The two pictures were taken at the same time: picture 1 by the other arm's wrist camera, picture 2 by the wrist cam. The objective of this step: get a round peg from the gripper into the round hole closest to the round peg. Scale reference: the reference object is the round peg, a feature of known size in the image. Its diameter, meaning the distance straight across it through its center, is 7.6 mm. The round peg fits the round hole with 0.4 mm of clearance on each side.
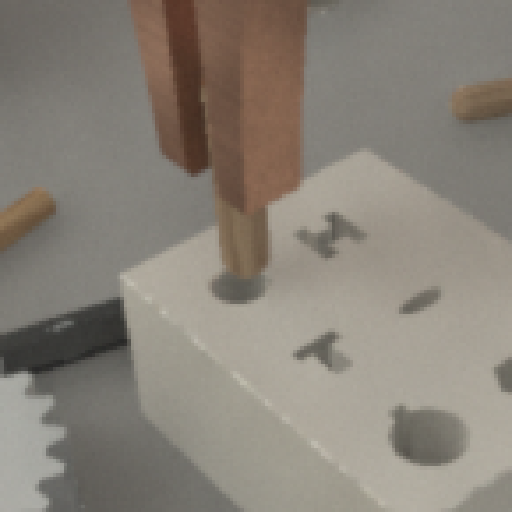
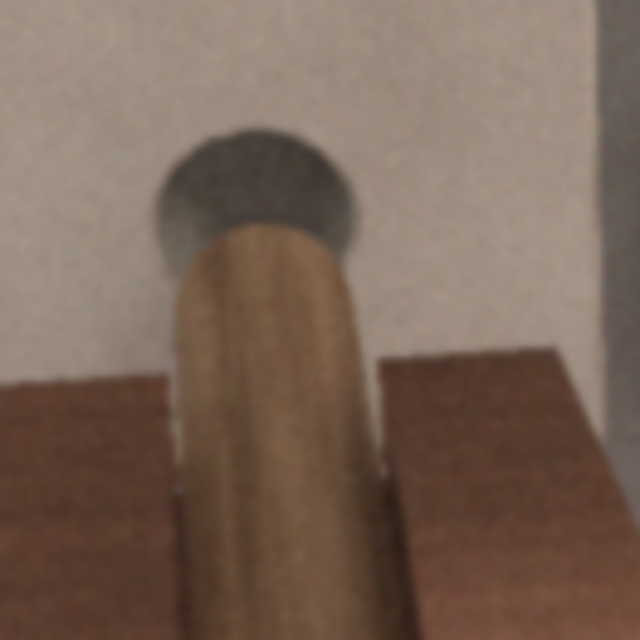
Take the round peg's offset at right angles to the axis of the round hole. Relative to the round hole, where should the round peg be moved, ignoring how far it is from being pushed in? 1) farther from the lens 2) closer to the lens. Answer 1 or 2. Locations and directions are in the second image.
2
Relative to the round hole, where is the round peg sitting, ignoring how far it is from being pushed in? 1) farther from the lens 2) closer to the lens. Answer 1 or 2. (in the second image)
1
